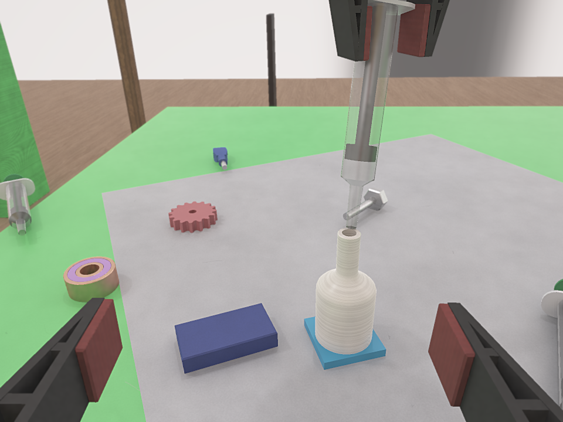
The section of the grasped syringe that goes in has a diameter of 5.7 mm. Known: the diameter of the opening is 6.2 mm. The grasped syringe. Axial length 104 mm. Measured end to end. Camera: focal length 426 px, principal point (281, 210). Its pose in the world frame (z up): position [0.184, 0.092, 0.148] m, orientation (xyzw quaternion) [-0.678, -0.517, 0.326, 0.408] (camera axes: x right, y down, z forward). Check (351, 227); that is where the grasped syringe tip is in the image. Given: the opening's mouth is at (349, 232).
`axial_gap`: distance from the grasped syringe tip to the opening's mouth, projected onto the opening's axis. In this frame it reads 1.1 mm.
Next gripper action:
Tilt the grasped syringe's rear end 4 deg left and 15 deg toward the camera, pivoting on its tip. Move the grasped syringe 0.7 mm left and 3.0 mm toward the camera. Then slide it straight in.
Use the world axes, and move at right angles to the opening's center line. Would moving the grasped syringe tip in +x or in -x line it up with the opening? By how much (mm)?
2.5 mm +x
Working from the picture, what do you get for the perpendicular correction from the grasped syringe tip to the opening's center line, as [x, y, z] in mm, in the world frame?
[2.5, -1.8, 0.0]
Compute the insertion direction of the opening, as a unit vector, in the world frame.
[0.00, 0.00, -1.00]
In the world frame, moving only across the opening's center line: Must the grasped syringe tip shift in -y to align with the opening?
Yes
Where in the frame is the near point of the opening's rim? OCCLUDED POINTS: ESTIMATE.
(349, 236)
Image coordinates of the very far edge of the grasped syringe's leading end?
(351, 226)
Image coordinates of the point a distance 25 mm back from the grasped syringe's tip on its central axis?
(358, 169)
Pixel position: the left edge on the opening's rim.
(341, 232)
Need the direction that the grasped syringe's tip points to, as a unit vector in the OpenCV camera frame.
[-0.09, 0.97, 0.22]
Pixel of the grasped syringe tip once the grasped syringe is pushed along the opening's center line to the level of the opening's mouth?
(351, 229)
